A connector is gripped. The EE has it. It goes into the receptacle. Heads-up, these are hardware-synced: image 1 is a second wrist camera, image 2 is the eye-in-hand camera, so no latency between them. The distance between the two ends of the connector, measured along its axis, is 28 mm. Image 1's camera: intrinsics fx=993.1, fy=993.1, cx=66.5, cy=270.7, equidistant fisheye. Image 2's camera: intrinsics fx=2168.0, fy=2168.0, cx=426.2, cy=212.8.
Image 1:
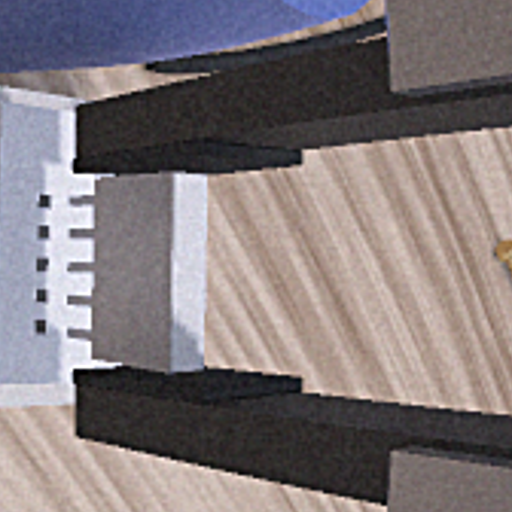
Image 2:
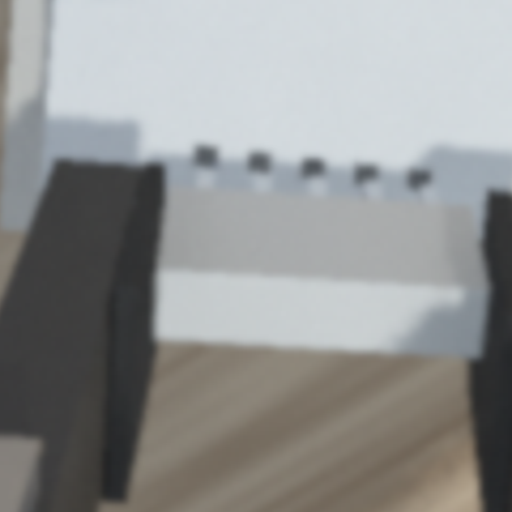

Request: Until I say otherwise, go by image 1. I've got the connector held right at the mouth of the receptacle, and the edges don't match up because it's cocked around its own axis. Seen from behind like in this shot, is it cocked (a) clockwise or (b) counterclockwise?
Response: b
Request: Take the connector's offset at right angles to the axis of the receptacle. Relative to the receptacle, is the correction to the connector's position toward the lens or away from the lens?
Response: Toward the lens
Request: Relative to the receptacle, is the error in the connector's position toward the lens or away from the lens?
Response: Away from the lens
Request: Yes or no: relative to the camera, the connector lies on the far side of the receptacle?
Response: Yes
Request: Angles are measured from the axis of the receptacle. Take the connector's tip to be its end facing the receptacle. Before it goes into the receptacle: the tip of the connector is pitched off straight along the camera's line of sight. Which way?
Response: Away from the lens
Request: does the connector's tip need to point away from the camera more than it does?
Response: no
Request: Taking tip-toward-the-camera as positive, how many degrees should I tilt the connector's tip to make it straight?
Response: 2 degrees
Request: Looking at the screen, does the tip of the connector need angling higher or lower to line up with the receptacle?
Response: Lower
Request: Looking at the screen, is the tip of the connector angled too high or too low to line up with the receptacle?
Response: Too high
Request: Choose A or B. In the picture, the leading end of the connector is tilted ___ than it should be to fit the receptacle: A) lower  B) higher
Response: B
